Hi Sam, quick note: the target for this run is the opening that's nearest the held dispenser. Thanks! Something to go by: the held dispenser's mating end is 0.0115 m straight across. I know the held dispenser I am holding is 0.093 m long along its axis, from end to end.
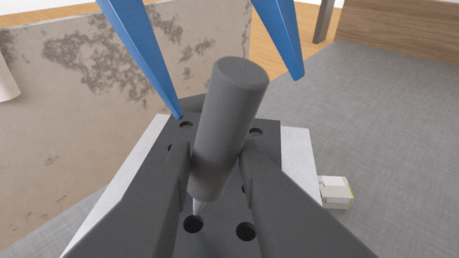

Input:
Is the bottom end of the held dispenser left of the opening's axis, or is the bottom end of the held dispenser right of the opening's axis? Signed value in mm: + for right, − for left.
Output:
1.7
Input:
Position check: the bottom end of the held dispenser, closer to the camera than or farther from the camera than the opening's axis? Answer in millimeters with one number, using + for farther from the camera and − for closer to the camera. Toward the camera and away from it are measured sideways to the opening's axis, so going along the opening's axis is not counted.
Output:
0.2
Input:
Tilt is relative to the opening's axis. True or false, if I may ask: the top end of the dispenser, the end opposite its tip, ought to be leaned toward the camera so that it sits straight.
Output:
False
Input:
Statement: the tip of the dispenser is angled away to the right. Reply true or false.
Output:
false
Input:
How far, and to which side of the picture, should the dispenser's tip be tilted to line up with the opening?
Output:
12° to the right
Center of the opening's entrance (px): (193, 223)
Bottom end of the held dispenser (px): (195, 214)
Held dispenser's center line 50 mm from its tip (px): (214, 155)
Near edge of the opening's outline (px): (194, 233)
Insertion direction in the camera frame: [-0.02, 0.79, 0.61]
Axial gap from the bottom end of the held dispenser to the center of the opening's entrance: 8.9 mm
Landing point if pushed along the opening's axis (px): (196, 222)
